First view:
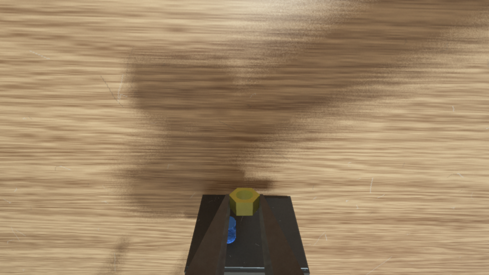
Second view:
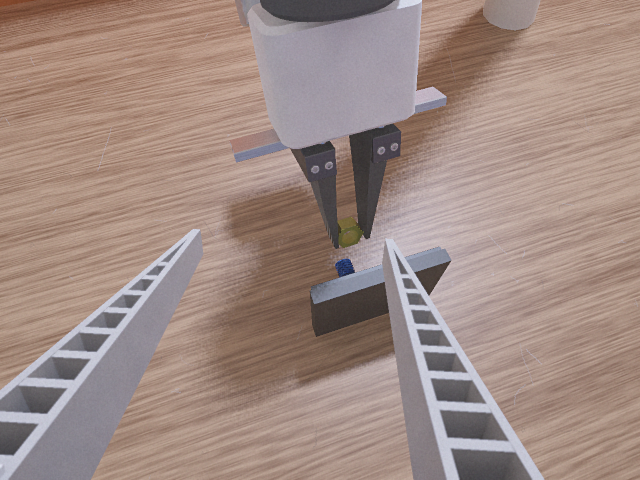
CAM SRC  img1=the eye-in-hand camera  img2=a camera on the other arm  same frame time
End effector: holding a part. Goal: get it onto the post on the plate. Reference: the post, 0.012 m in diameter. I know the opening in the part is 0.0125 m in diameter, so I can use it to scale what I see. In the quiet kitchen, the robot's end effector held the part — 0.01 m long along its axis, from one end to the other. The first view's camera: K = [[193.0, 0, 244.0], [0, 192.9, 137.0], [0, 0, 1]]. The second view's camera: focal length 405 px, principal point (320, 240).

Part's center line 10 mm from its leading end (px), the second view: (344, 228)
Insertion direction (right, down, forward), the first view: [-0.02, 0.85, 0.53]
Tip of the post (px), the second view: (342, 262)
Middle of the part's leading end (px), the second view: (349, 237)
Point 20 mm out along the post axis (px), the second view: (333, 238)
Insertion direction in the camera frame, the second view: [0.32, 0.83, -0.46]
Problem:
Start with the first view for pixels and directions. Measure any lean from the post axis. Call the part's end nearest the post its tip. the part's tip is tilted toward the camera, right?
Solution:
yes
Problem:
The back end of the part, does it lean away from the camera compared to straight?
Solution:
Yes
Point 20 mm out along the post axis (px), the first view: (227, 205)
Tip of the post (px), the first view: (228, 222)
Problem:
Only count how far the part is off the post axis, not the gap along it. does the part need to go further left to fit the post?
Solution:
yes
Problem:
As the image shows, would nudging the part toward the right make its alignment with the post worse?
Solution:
Yes
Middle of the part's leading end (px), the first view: (244, 207)
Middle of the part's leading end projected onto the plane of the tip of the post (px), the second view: (358, 257)
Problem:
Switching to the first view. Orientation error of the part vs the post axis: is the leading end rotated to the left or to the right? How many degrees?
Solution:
Right, 1°
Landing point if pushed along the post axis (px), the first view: (243, 222)
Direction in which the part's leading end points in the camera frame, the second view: [0.32, 0.65, -0.69]
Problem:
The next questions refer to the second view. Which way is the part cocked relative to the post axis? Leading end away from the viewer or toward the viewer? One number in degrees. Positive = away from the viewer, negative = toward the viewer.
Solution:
-16
